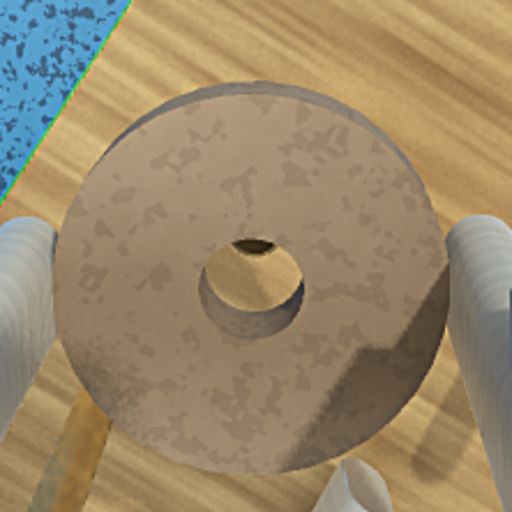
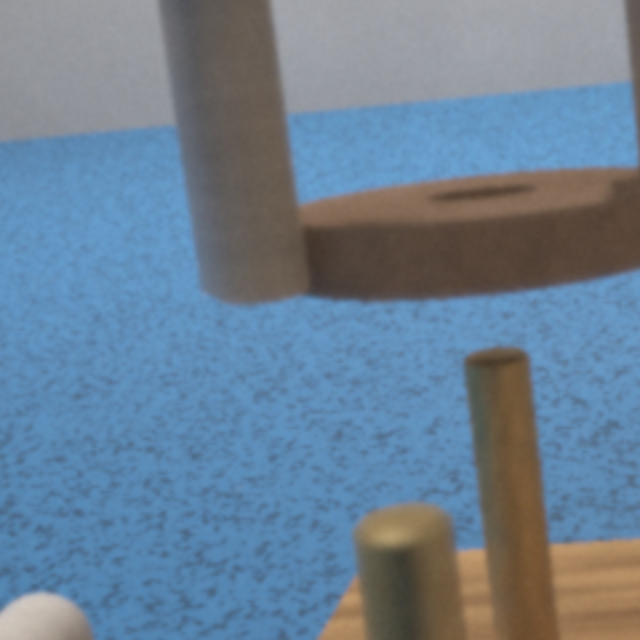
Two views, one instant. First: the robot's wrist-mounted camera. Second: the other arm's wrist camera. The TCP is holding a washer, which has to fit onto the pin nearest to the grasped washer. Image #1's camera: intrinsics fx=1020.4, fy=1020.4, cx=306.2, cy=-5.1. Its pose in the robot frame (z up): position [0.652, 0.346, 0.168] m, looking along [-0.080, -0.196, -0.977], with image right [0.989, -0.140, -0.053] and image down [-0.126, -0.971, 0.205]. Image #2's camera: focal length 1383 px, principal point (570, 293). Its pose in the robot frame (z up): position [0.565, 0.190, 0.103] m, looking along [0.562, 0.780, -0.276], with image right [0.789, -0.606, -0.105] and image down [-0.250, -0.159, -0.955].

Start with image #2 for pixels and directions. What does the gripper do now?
It's lined up and straight, so push it straight on.
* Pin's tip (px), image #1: (255, 231)
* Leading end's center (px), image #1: (254, 264)
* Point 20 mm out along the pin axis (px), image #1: (245, 306)
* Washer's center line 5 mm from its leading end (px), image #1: (252, 283)
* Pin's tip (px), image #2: (495, 352)
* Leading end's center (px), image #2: (489, 260)
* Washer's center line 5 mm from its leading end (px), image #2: (484, 208)
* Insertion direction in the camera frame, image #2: [0.10, 0.98, 0.18]
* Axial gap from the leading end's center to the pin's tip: 9 mm
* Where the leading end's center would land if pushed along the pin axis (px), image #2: (499, 352)
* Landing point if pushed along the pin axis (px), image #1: (258, 233)

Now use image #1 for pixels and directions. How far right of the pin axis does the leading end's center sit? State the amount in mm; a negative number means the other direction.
0
